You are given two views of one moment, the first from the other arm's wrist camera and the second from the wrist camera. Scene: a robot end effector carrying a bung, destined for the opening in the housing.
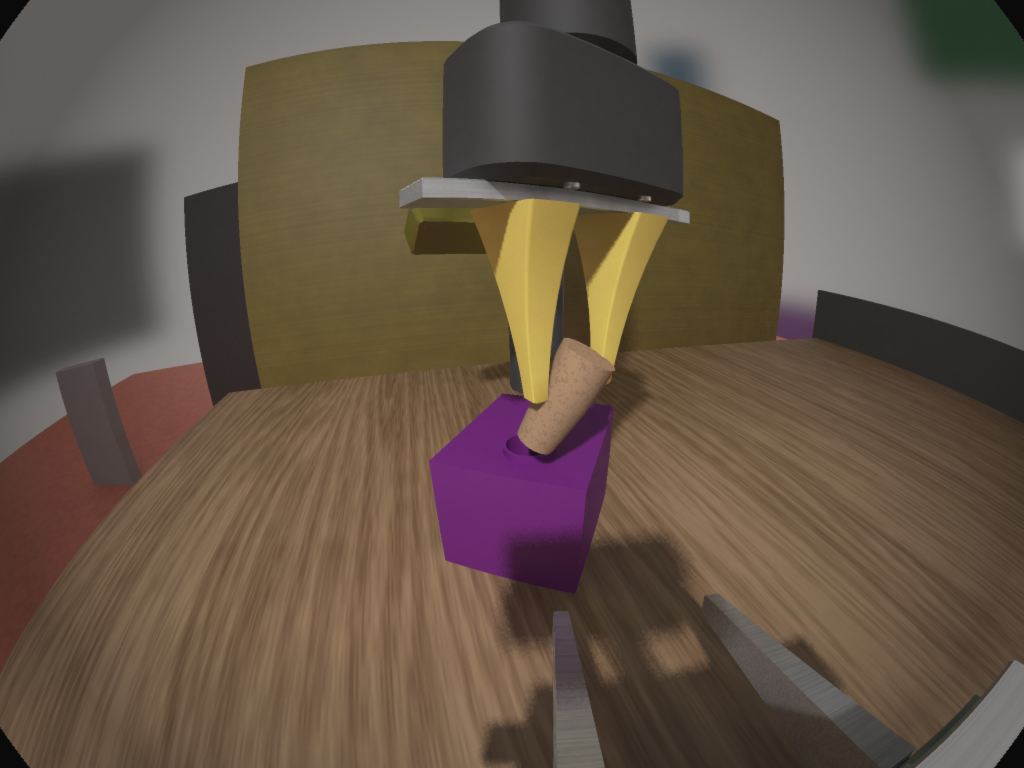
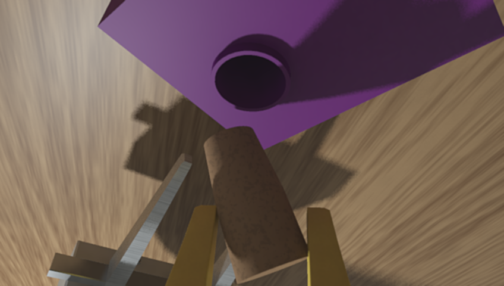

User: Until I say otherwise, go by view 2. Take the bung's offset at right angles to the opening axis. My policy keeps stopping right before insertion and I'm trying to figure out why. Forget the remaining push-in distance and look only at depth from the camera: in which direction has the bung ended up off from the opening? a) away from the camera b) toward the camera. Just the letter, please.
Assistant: a
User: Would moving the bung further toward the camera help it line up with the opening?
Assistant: Yes
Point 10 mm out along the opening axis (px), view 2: (248, 106)
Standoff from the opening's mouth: 10 mm
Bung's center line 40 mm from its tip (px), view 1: (585, 360)
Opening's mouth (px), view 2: (250, 83)
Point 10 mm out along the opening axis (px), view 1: (529, 424)
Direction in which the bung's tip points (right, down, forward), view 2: [-0.33, -0.88, 0.33]
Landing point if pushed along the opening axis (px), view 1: (535, 461)
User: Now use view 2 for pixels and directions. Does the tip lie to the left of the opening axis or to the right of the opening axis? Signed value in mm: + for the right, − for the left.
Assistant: -5
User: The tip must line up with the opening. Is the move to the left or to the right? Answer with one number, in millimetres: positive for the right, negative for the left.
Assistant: 5
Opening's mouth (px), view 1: (529, 443)
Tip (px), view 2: (229, 138)
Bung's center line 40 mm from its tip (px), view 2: (271, 259)
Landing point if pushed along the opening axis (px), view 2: (231, 115)
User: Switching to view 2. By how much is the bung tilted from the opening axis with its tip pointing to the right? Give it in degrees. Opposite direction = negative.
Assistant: -24
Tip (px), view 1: (535, 440)
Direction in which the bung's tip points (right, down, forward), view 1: [-0.45, 0.81, 0.37]
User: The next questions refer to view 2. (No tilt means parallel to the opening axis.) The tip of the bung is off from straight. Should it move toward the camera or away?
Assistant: away
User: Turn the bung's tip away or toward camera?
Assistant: away
